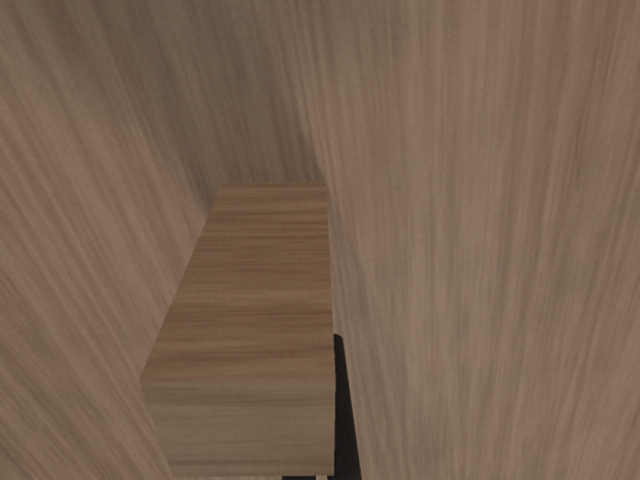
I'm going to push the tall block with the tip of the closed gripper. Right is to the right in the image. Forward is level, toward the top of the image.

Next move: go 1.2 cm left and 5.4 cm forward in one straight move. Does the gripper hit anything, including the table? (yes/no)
yes
